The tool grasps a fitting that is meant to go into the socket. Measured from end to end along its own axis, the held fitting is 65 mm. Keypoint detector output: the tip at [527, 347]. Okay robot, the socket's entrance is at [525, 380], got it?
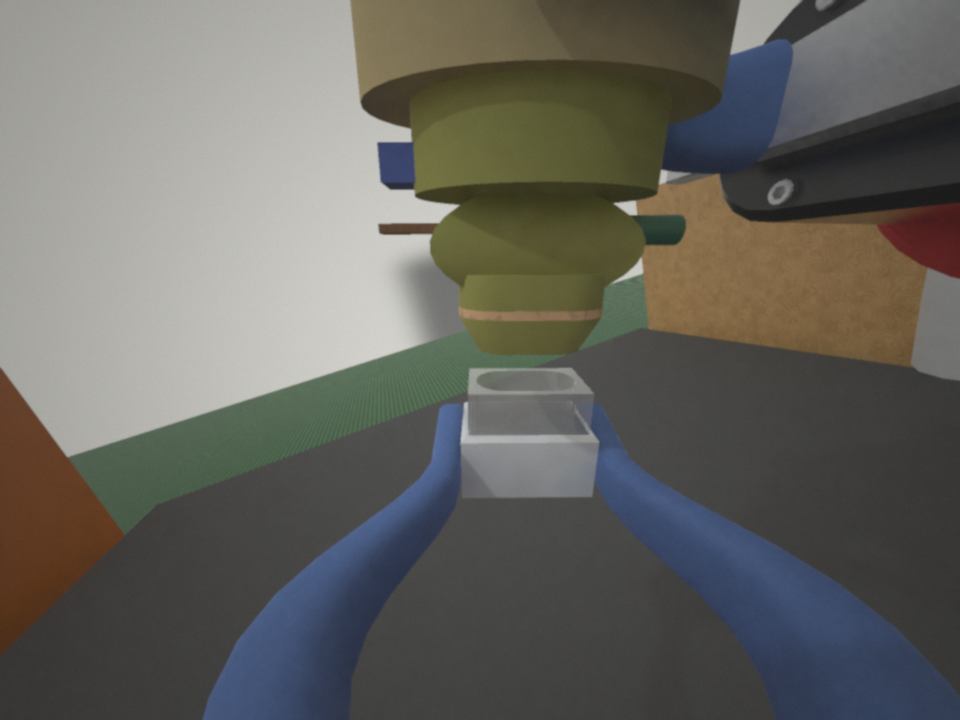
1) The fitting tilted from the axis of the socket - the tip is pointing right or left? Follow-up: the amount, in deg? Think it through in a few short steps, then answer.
Tip at [527, 347]
30 mm back along its center line: [537, 120]
If it were straight, that would be at [537, 120]
The difference has a component of 0.3 px left
At about 7.98 px/mm, that's 0.3 / 7.98 = 0.0 mm
Its back end leans asin(0.0 / 30) = 0° that way
So: 0 degrees

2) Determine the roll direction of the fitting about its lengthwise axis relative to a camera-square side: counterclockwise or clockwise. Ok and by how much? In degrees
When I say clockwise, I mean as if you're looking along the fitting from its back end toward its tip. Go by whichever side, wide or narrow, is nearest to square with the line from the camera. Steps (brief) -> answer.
Across its tip, its midline runs from [478, 347] to [576, 346]
Square to the camera, that would run from [479, 345] to [578, 349]
So it's rolled about 9° counterclockwise
So: Counterclockwise, 9 degrees

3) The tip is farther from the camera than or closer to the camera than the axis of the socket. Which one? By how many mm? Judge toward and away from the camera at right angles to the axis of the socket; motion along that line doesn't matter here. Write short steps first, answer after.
Tip at [527, 347], socket at [525, 380]
Gap along the axis ≈ 12.1 mm
Pushed straight in, it lands at [524, 416]
Its miss has a component of 36.0 px closer to the camera
Scale that way ≈ 2.11 px/mm
Offset = 36.0 / 2.11 = 17.1 mm
So: Closer, 17.1 mm

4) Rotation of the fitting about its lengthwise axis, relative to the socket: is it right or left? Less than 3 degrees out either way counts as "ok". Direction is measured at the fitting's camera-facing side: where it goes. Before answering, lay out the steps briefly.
Across its tip, its midline runs from [478, 347] to [576, 346]
Matched to the socket, that would run from [478, 347] to [576, 346]
So it's rolled about 0°
So: ok

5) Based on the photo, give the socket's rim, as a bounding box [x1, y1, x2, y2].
[476, 370, 575, 391]

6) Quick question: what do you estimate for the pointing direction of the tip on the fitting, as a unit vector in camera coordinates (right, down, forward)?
[0.00, 0.95, 0.30]

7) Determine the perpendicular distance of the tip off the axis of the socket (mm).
17.1 mm
